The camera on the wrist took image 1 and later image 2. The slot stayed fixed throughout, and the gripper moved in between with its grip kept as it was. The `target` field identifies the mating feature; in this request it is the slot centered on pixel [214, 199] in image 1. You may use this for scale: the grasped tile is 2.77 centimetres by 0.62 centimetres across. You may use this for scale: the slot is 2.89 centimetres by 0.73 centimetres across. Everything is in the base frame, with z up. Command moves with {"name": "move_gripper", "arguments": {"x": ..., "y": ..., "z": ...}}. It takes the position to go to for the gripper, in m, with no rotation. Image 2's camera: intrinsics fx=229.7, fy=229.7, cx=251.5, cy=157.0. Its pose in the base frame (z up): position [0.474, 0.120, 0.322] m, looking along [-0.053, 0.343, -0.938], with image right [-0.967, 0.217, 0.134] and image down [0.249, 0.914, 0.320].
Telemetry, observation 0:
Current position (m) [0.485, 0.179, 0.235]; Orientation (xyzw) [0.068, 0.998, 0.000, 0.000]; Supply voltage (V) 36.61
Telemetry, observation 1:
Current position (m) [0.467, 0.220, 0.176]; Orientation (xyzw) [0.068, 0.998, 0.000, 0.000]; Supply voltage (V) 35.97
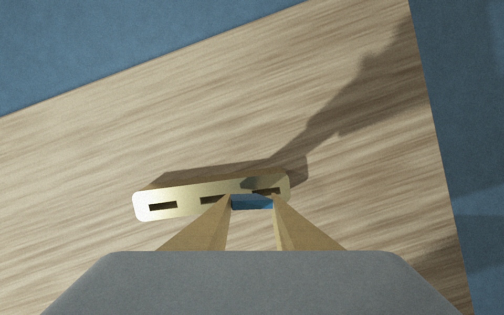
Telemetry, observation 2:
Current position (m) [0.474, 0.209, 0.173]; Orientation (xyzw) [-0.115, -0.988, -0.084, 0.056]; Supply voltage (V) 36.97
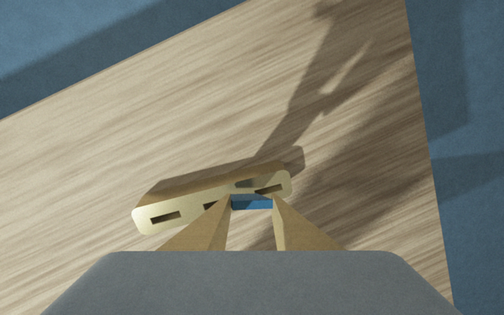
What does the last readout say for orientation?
[-0.115, -0.988, -0.084, 0.056]
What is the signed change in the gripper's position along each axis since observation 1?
[0.007, -0.011, -0.003]
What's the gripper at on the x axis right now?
0.474 m
